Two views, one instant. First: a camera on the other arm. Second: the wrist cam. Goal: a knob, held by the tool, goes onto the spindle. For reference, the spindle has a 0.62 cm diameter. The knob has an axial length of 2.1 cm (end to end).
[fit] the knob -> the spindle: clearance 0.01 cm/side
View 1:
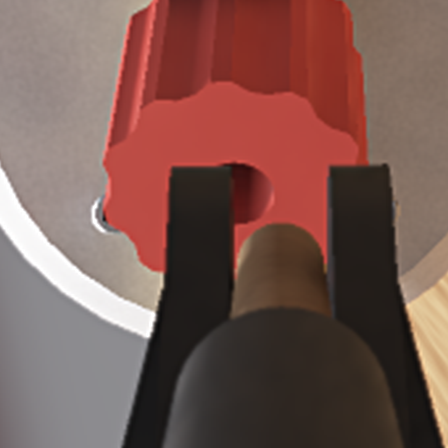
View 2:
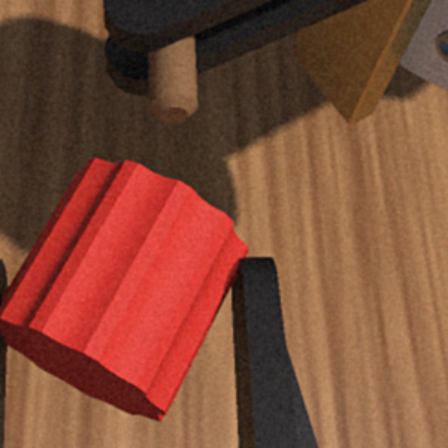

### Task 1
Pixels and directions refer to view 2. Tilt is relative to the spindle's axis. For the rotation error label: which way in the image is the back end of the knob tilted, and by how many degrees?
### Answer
Left, 28°
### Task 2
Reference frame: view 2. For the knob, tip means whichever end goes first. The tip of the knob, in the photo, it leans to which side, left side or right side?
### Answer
right
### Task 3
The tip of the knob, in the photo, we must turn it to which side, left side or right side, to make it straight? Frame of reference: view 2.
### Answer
left
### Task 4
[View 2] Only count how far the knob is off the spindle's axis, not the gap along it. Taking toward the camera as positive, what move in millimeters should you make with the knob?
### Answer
-4 mm
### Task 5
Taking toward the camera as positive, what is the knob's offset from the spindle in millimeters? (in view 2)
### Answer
4 mm
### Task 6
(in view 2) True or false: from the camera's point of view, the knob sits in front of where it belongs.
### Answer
True
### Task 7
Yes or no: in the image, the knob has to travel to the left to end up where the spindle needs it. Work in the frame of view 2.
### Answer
No
